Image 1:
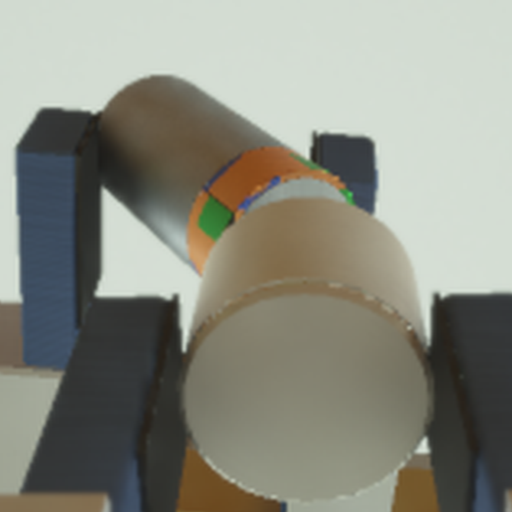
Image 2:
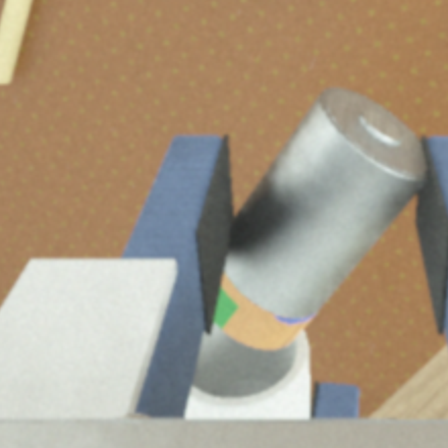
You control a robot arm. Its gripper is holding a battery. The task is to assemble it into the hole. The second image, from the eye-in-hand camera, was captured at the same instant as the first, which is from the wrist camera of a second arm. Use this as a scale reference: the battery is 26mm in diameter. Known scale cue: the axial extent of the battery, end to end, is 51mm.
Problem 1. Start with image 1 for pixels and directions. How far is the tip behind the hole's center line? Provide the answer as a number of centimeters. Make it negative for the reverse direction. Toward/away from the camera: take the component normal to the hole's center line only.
-0.1
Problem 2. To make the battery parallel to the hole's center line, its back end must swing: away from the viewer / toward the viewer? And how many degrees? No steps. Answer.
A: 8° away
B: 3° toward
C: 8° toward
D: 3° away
D
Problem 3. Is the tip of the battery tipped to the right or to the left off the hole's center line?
Right
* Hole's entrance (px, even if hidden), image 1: (308, 297)
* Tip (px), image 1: (291, 248)
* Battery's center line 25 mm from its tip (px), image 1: (216, 189)
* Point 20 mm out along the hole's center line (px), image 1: (309, 240)
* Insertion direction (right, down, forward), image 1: [-0.02, 0.46, -0.89]
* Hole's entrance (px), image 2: (238, 350)
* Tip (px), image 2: (248, 300)
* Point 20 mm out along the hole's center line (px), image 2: (232, 282)
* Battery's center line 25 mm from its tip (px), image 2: (308, 221)
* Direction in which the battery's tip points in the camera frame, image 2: [-0.54, 0.73, 0.41]
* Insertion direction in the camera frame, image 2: [0.01, 0.87, 0.50]
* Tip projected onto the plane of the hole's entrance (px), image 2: (252, 346)
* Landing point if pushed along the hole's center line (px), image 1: (288, 288)
